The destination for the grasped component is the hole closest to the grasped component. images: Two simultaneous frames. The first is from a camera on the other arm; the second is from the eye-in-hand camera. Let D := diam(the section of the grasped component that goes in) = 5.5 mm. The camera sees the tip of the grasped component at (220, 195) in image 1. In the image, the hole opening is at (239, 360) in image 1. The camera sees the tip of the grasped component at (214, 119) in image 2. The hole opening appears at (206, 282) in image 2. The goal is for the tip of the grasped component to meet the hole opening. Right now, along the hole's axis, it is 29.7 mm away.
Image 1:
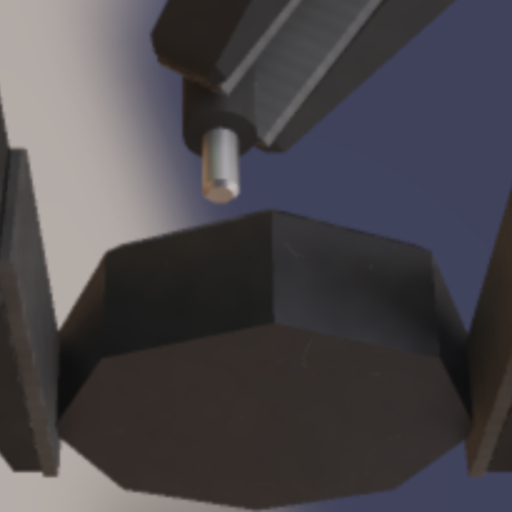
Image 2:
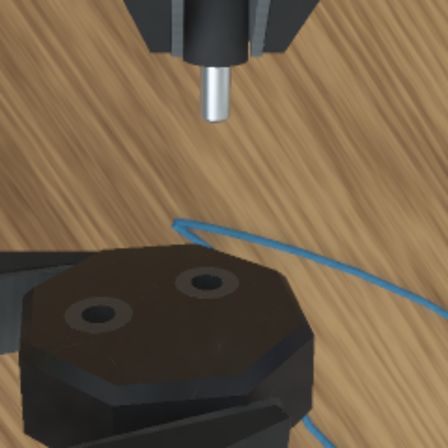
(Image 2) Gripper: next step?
Move the grasped component 1.5 mm to the left and 3.7 mm nearer to the camera. Then slide it straight in.
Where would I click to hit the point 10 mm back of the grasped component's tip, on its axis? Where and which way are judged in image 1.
(219, 141)
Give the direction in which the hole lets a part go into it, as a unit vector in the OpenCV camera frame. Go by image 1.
[0.00, 0.92, -0.39]
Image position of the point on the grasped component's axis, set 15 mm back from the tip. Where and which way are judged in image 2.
(215, 36)
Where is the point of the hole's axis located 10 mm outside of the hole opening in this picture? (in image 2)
(206, 231)
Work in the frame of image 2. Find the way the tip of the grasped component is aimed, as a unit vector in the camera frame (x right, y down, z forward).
[0.00, 0.97, 0.26]
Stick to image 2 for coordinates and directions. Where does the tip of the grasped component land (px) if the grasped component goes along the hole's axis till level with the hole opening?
(215, 272)
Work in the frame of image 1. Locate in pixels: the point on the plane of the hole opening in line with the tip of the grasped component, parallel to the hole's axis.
(221, 371)
